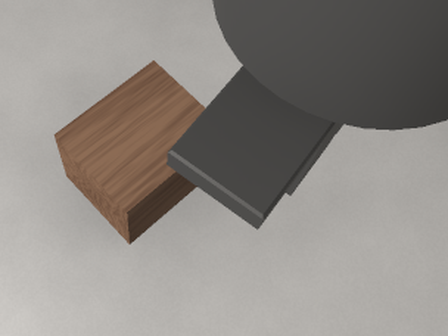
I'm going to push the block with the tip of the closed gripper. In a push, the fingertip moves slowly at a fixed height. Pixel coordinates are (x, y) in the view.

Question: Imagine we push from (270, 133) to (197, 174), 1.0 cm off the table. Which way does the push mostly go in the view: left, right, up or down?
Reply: left

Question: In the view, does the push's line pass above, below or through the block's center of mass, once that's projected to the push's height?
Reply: Below it

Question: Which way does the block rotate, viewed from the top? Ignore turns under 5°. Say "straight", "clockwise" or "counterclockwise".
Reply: clockwise
